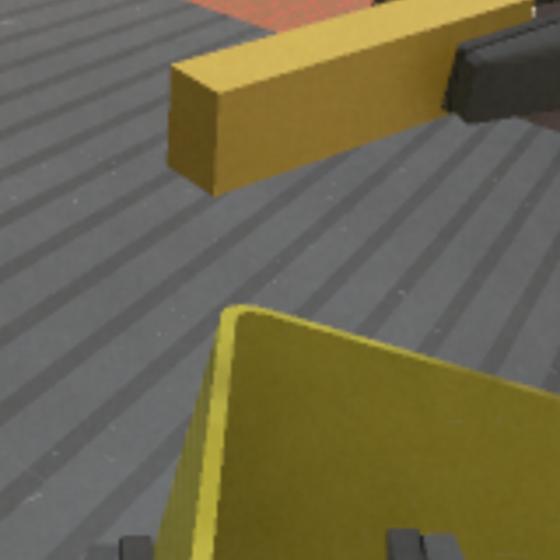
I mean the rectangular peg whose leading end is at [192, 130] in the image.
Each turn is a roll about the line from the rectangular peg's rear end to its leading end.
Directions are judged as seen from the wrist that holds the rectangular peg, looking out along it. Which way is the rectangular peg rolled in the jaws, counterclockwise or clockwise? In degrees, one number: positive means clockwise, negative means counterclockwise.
11
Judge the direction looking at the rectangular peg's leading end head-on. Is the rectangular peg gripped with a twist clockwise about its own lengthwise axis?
No
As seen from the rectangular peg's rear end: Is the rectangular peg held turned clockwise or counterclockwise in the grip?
Clockwise
